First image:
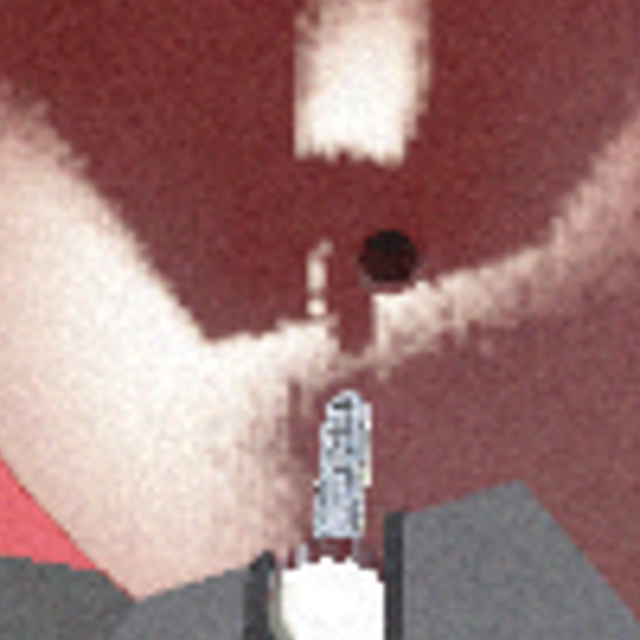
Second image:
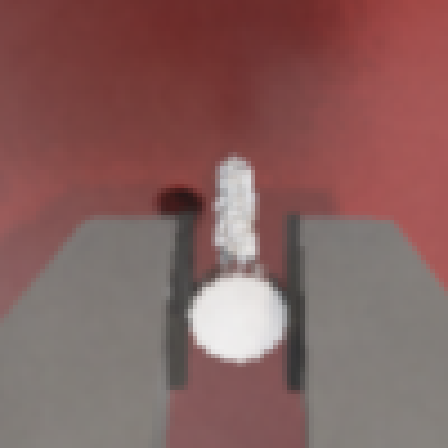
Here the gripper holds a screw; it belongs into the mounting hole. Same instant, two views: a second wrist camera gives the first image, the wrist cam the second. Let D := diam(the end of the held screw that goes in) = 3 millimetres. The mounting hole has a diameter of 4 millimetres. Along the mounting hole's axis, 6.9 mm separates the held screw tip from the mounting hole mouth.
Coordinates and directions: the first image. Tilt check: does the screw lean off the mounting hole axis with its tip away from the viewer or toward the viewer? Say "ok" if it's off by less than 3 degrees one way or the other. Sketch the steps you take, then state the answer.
If it were straight, the screw would be seen about 24° from end-on
It's seen about 25° from end-on
Its back end leans 25 - 24 = 1° away from the viewer, so its tip points toward the viewer
Answer: ok

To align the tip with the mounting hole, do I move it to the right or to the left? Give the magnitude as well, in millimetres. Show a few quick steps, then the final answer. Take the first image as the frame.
Tip at (348, 412), mounting hole at (389, 261)
Gap along the axis ≈ 6.9 mm
Pushed straight in, it lands at (348, 370)
Its miss has a component of 43.1 px to the left
Scale that way ≈ 14.75 px/mm
Offset = 43.1 / 14.75 = 2.9 mm
Answer: right, 2.9 mm

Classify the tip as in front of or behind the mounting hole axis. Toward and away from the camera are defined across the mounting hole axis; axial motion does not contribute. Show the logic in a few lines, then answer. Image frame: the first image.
The first image: tip at (348, 412), mounting hole at (389, 261)
The second image: tip at (234, 173), mounting hole at (179, 209)
Let g be the gap along the axis, d the offset away from the first image's camera, and s the offset to the right in the first image
s ≈ -2.9 mm
In the first image it looks 9.8 mm out along the axis: 0.35 g + 0.94 d + 0.02 s = 9.8
In the second image it looks -3.8 mm out along the axis: 0.41 g - 0.89 d - 0.17 s = -3.8
Solving: g = 6.8 mm, d = 8.0 mm
Answer: behind
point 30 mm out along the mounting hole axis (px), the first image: (397, 451)
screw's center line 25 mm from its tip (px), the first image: (332, 596)
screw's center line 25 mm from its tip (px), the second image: (238, 305)
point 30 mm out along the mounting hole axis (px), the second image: (160, 366)
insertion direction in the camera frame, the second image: [0.00, -0.25, 0.97]
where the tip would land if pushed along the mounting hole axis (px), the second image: (235, 144)

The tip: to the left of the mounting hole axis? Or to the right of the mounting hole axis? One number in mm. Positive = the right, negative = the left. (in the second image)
4.6

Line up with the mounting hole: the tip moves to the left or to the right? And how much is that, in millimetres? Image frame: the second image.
left, 4.6 mm
